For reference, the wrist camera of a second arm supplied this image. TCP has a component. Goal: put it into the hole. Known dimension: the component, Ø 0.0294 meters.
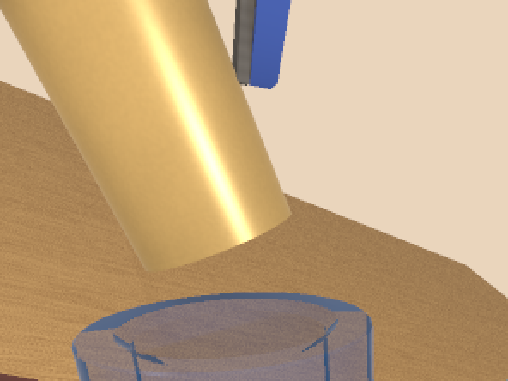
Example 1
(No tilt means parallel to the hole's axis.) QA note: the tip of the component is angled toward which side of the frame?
Right
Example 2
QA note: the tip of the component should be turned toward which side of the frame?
Left
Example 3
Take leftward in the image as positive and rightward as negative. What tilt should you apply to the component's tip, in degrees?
19°
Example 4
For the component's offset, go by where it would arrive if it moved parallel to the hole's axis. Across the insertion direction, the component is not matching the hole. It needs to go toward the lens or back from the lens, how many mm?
Toward the lens, 22.0 mm.
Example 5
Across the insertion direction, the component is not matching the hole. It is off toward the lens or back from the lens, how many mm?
Back from the lens, 22.0 mm.
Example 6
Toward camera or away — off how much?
22.0 mm away from the camera.
